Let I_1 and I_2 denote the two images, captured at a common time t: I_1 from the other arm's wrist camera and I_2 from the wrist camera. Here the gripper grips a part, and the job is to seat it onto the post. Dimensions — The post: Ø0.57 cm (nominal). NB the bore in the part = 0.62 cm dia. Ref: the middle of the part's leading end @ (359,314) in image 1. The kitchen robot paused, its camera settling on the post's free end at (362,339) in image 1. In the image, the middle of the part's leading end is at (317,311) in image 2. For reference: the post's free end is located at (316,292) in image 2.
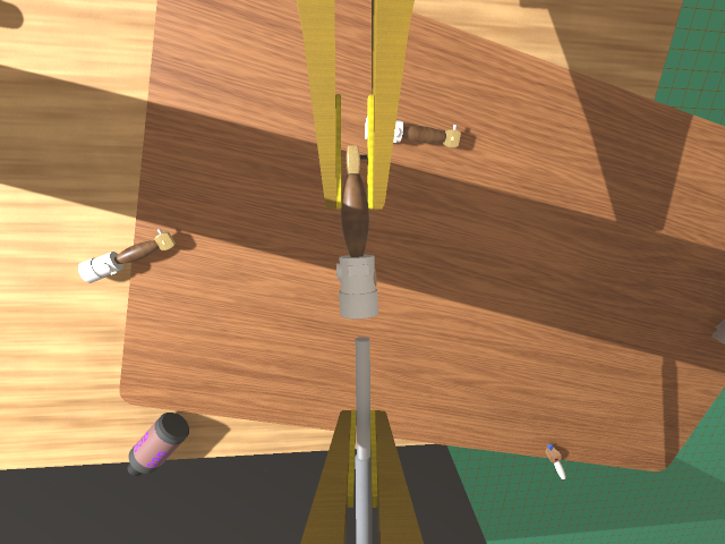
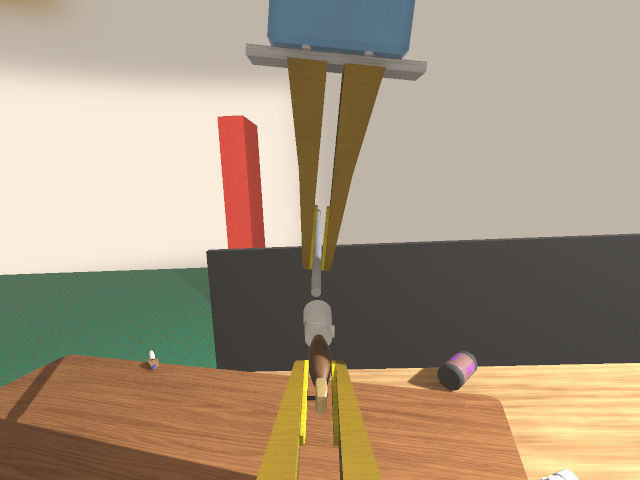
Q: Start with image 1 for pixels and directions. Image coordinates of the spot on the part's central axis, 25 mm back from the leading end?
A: (356,252)

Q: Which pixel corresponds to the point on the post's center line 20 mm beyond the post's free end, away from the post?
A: (362,289)

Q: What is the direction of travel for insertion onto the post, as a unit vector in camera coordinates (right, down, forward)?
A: [0.01, 0.98, 0.18]

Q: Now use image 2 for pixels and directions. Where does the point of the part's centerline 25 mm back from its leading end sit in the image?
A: (318,340)

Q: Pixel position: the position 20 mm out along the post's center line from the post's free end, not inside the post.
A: (315,311)

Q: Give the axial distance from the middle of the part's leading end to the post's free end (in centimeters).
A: 0.8

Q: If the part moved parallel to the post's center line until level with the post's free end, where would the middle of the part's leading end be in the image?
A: (317,304)

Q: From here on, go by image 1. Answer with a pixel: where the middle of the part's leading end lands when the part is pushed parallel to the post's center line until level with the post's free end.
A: (359,332)

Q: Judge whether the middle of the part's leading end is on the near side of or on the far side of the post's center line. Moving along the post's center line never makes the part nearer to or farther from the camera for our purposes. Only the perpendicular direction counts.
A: Far side

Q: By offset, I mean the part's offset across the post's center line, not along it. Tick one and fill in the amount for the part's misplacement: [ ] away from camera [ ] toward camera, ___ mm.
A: Away from camera, 8 mm

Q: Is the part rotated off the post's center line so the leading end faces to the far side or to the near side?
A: Near side

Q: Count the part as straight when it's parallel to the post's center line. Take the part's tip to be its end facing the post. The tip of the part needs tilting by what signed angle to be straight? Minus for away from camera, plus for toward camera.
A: -3°

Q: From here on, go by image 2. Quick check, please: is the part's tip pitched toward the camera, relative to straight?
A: Yes
